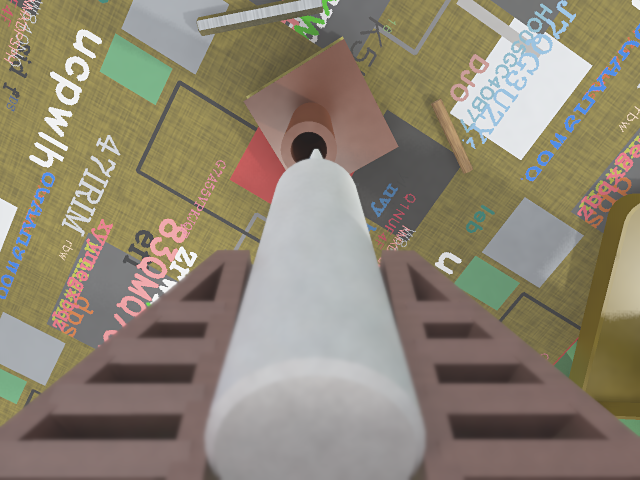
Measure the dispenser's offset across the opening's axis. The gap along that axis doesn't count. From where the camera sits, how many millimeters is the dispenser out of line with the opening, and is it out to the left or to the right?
2.9 mm, to the right
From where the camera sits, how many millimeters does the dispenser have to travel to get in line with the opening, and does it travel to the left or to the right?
2.9 mm, to the left
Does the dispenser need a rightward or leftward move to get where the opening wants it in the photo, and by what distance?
Leftward, 2.9 mm
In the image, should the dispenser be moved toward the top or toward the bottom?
Bottom
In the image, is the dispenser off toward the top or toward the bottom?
Top
